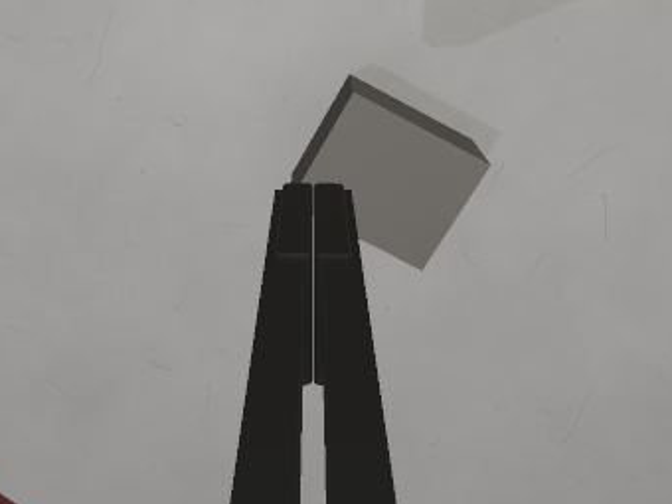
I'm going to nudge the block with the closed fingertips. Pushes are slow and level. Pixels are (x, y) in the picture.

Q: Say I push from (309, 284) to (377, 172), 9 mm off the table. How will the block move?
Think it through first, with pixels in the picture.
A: In the picture, it goes mostly up.
The center of mass is at (384, 169). Projected to the push's height, it's at (382, 163).
The push's line passes through the center of mass.
Pushing up, through the center of mass, slides it with almost no turn.
Answer: It slides along with almost no turn.
